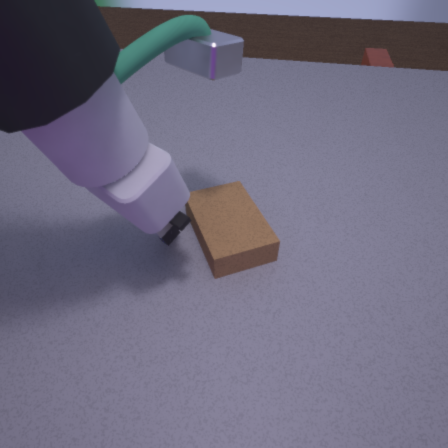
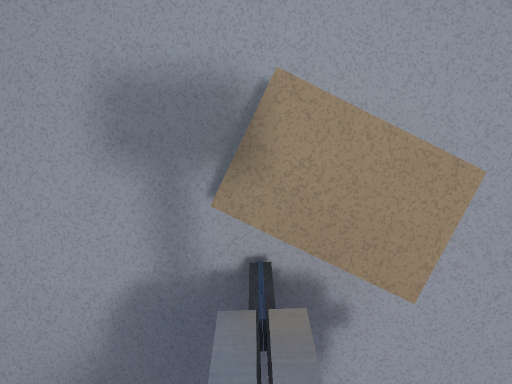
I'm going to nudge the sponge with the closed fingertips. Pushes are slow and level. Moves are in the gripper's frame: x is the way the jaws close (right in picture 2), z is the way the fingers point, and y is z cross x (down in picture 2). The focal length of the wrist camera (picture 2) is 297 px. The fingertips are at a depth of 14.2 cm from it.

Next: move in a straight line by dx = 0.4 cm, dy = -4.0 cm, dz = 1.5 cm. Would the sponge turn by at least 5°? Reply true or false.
true

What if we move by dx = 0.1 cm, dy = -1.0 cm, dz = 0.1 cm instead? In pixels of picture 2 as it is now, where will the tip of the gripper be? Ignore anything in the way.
[261, 256]

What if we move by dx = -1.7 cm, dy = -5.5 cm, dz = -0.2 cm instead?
[215, 169]

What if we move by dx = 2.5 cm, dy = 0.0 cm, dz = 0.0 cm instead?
[312, 273]
